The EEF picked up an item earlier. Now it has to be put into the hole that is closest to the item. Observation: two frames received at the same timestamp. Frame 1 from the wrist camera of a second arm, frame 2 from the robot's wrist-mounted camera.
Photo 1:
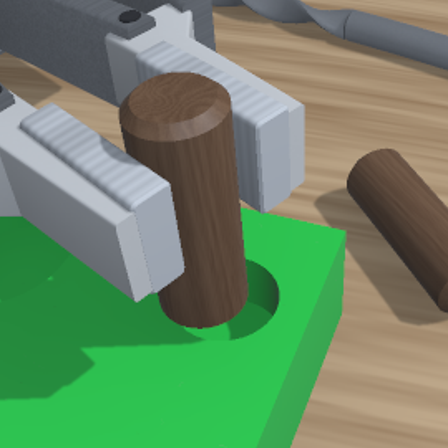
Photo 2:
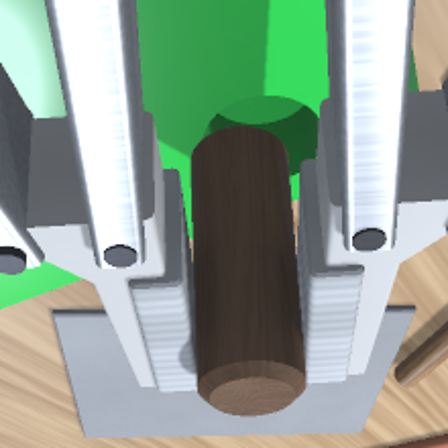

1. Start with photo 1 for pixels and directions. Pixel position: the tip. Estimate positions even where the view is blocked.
[204, 299]
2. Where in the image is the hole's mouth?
[224, 296]
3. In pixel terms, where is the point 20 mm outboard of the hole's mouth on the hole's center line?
[216, 230]
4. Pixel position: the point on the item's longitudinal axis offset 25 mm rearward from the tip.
[190, 212]
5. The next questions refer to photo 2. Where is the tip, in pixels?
[238, 153]
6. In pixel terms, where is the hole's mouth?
[263, 142]
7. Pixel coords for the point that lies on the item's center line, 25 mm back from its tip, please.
[245, 265]
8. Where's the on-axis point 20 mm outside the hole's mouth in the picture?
[269, 228]
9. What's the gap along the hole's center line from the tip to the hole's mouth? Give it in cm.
0.30 cm
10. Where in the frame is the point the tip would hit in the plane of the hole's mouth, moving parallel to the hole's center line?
[238, 141]
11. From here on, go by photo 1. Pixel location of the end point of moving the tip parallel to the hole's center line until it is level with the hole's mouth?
[205, 308]
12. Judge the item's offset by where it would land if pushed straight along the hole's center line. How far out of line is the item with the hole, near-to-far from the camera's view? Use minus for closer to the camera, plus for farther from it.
-2.3 mm
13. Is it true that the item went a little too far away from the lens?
No
